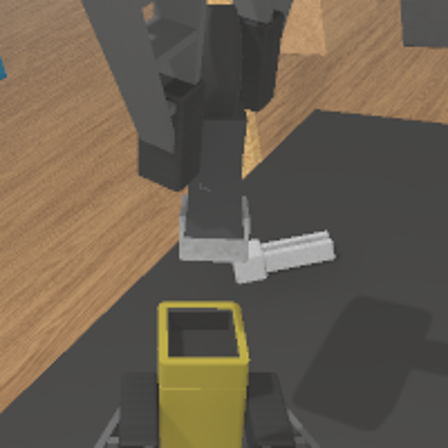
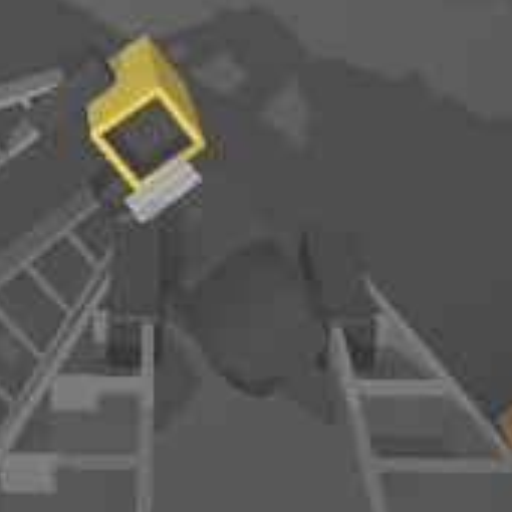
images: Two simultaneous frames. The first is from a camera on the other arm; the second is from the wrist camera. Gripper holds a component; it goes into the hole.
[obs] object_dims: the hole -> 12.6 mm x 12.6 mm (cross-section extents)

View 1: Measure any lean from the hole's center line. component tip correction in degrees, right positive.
-2
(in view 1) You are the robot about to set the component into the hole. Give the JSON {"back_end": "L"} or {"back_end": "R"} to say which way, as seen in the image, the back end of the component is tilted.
{"back_end": "L"}
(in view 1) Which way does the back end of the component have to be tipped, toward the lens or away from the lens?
Toward the lens
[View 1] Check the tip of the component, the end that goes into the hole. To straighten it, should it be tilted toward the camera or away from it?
Away from it
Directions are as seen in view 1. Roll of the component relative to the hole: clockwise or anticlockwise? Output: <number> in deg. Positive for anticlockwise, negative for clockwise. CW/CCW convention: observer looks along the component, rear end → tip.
-5
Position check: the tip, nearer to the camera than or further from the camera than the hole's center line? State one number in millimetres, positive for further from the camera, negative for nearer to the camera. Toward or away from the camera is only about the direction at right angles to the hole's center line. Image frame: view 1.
1.0
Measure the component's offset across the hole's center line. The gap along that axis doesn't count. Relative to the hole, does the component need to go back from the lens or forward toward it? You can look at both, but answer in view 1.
Forward toward the lens, 1.0 mm.
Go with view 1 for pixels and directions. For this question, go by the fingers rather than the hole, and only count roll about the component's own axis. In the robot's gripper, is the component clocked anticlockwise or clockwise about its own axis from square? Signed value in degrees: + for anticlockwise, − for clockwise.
32
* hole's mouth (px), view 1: [201, 331]
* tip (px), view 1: [213, 248]
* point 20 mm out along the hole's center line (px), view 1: [205, 250]
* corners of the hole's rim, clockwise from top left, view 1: [169, 309], [229, 309], [236, 355], [171, 355]
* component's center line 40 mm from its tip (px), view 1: [217, 36]
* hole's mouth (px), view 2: [148, 139]
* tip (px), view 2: [170, 202]
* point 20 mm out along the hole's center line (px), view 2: [161, 199]
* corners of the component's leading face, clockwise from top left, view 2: [126, 198], [180, 157], [212, 206], [159, 248]
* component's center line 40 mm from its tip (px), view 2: [267, 331]
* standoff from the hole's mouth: 19.9 mm
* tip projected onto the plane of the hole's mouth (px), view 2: [156, 143]
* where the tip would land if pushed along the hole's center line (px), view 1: [209, 328]
